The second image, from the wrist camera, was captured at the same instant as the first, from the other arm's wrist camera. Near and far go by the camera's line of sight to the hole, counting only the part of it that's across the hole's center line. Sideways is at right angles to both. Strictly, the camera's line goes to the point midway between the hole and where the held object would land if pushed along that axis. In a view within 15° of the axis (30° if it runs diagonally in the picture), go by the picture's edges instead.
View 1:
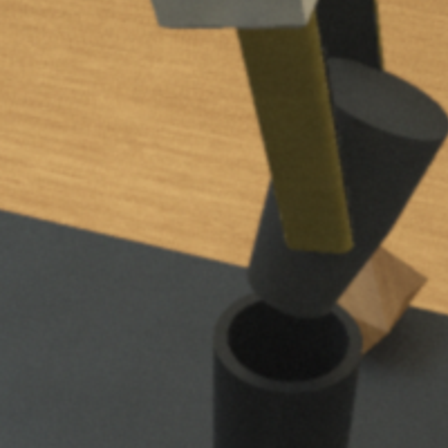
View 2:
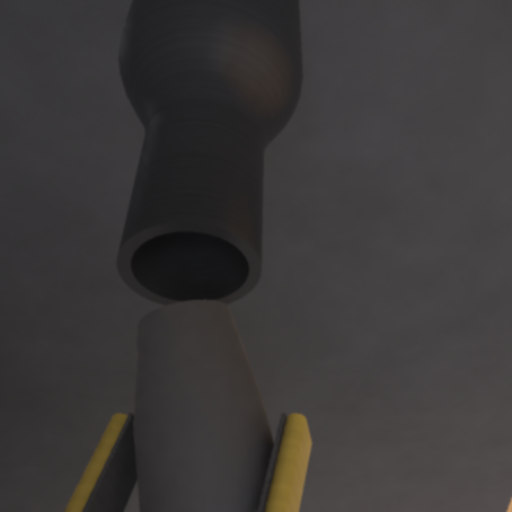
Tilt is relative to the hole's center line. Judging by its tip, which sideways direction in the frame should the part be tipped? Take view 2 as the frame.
Right
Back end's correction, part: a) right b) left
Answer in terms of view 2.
b
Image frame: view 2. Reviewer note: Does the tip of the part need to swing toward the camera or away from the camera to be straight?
The tip needs to swing 13° away from the camera.
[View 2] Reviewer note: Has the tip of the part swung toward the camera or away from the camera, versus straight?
The tip has swung 13° toward the camera.
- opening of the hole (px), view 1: (288, 337)
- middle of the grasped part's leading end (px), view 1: (290, 285)
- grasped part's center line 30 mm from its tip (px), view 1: (361, 139)
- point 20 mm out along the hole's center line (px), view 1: (294, 251)
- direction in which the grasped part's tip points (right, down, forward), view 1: [-0.32, 0.76, 0.57]
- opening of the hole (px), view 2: (191, 269)
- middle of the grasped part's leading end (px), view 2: (185, 318)
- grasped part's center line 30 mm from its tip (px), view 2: (211, 481)
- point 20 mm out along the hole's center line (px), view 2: (181, 354)
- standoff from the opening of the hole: 12.2 mm
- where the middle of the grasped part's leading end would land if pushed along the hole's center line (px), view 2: (191, 268)
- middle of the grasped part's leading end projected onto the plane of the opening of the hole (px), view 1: (286, 336)
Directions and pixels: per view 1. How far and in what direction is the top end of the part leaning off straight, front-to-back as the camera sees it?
5° away from the camera
